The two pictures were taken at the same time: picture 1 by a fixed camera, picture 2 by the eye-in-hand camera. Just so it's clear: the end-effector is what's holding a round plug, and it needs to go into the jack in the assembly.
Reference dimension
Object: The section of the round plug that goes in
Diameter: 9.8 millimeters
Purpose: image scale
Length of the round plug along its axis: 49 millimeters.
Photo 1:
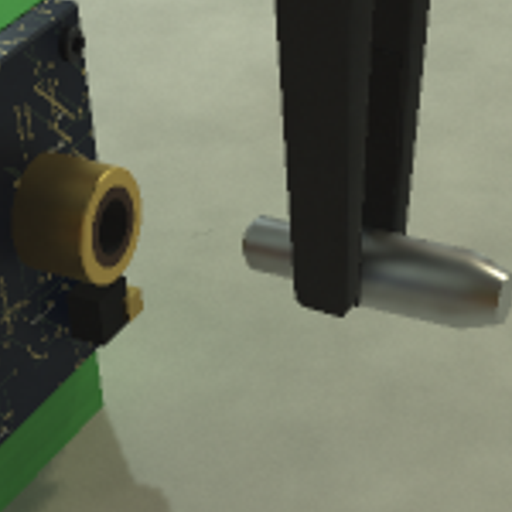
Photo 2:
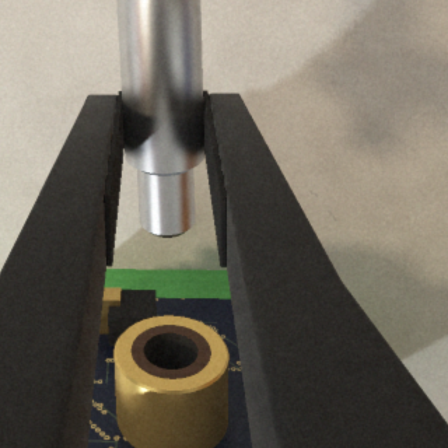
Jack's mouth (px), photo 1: [113, 227]
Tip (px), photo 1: [250, 241]
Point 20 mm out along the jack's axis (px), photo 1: [208, 249]
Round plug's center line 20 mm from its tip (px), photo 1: [352, 264]
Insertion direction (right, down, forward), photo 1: [-0.91, -0.28, 0.29]
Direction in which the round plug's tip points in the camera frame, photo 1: [-0.92, -0.28, 0.28]
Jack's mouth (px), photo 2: [170, 350]
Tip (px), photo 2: [167, 227]
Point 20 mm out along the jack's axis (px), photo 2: [169, 259]
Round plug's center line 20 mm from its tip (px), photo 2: [163, 122]
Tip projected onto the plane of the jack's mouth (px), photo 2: [170, 364]
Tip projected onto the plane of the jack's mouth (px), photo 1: [111, 208]
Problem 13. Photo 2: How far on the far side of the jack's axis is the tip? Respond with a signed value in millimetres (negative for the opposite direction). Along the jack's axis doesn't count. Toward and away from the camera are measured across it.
-3.7
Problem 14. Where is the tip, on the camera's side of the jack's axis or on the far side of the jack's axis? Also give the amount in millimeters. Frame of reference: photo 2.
3.7 mm to the camera's side
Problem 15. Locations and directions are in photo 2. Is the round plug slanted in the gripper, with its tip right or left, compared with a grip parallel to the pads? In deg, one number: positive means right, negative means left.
1
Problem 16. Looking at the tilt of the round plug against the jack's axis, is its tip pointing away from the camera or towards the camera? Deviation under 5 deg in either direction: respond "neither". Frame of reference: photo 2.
neither
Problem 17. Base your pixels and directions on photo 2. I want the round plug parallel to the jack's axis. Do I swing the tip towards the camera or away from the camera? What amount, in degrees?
0 deg
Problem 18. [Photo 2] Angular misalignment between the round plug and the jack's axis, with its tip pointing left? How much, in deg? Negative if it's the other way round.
-1
